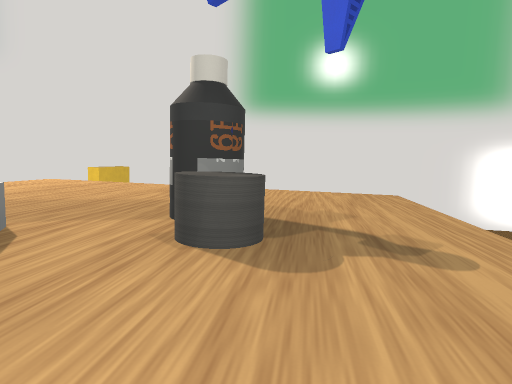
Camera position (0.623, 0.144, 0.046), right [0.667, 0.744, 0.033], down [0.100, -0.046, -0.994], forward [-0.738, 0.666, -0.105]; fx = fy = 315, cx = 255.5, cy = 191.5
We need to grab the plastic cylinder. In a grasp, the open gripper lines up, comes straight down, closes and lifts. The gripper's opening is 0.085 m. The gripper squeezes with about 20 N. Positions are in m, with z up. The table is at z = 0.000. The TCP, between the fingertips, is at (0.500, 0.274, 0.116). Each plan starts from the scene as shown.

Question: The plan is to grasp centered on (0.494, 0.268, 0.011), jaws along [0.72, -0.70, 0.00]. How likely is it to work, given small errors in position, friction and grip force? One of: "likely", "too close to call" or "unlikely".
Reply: unlikely

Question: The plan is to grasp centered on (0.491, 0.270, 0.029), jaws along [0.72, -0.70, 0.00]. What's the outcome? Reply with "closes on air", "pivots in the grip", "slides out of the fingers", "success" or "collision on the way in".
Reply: slides out of the fingers

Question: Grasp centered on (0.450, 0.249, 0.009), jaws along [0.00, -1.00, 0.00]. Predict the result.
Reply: A finger hits the bottle on the way in.

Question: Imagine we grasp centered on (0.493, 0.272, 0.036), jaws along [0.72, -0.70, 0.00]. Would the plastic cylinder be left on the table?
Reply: Yes.

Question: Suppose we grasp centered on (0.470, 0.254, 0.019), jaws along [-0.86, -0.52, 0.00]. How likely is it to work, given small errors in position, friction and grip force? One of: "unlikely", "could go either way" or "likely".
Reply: likely

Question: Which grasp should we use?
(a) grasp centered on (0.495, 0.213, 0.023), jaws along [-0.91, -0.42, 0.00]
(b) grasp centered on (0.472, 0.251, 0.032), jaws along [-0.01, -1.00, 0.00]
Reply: (b)

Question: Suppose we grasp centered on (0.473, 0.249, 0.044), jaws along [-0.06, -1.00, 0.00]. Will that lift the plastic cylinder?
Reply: No

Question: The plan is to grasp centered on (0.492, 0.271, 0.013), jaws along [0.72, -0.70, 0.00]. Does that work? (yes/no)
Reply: no

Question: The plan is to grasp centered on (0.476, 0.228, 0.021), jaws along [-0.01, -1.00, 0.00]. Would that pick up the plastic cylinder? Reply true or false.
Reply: false

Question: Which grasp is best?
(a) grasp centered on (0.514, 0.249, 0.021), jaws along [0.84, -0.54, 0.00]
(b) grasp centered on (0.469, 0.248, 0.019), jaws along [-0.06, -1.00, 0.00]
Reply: (b)
